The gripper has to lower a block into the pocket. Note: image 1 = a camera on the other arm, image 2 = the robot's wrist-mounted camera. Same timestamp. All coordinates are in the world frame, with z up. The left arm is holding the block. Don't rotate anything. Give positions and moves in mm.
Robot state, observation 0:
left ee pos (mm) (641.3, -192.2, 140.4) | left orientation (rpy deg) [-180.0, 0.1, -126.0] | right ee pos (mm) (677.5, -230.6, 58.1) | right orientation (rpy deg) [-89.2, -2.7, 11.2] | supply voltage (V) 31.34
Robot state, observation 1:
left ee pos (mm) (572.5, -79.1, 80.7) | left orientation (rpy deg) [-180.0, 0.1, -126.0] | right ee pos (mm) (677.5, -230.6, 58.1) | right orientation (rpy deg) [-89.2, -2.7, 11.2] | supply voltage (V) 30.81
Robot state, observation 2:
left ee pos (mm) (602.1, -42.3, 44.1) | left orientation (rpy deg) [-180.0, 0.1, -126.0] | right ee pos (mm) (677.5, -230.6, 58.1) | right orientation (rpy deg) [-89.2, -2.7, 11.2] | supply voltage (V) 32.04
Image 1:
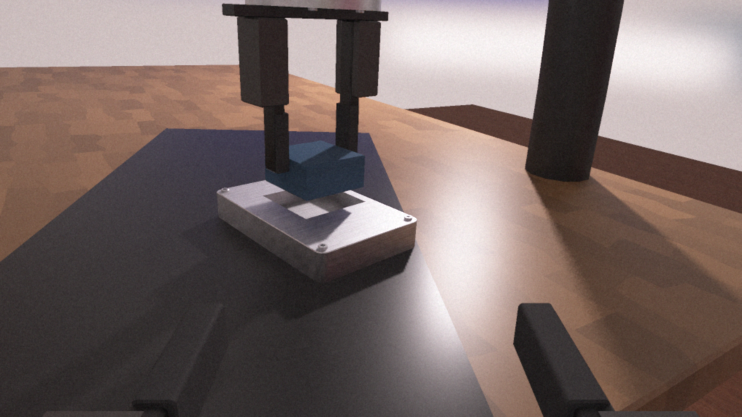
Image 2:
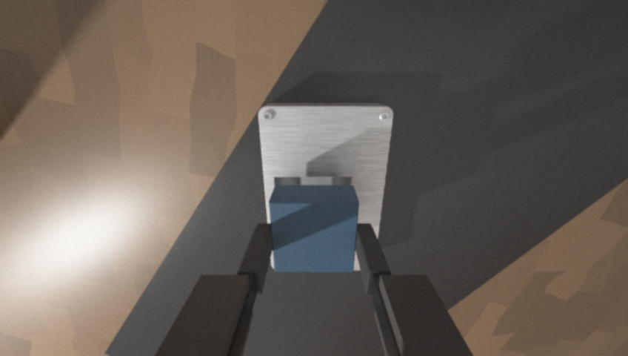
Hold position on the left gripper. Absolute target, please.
(602.1, -42.3, 44.1)

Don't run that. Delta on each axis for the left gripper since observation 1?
(29.6, 36.8, -36.6)
